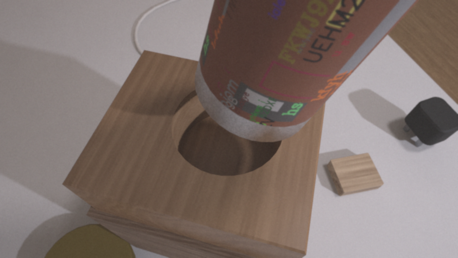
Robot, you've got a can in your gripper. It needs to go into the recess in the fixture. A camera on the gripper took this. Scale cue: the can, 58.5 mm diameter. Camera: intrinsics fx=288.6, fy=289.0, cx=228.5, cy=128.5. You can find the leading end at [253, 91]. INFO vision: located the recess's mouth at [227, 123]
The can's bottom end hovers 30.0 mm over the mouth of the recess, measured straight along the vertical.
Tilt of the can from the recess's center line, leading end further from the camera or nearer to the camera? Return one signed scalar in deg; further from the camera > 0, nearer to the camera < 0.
-1.5
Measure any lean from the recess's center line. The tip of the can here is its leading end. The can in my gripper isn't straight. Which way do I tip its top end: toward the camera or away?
Toward the camera.
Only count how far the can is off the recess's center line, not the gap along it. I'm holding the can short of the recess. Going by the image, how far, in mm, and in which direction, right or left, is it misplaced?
12.5 mm, right
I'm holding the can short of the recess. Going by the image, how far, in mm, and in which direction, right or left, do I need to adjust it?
12.5 mm, left
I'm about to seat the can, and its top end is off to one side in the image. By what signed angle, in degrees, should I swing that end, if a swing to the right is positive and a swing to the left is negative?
-15.5°
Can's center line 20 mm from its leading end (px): [268, 63]
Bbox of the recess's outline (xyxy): [171, 81, 283, 175]
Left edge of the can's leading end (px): [198, 78]
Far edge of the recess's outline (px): [231, 80]
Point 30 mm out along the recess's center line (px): [227, 90]
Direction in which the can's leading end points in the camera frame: [-0.27, 0.51, 0.81]
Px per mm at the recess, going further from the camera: 1.5
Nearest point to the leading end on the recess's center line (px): [227, 90]
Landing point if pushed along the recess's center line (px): [249, 124]
